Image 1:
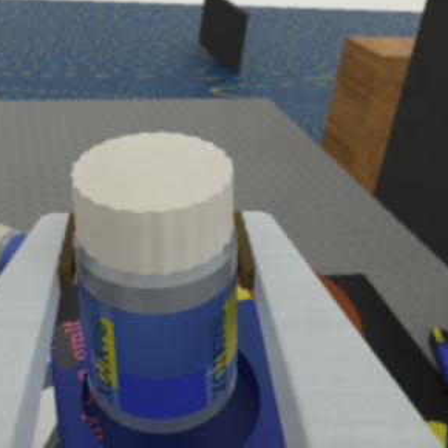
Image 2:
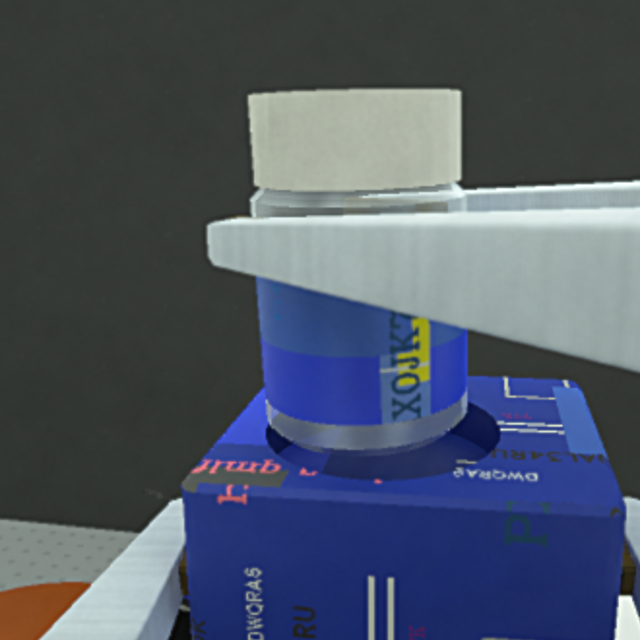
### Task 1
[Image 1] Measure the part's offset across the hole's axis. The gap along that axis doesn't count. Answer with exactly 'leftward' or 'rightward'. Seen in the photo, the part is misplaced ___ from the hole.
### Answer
leftward
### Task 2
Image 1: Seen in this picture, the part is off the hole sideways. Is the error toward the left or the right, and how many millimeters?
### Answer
Toward the left, 2 mm
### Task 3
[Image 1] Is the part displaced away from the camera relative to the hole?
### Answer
Yes
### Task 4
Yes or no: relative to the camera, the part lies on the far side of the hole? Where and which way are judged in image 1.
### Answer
Yes
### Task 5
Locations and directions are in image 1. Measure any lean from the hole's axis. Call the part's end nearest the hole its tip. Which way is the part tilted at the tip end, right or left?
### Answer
Right
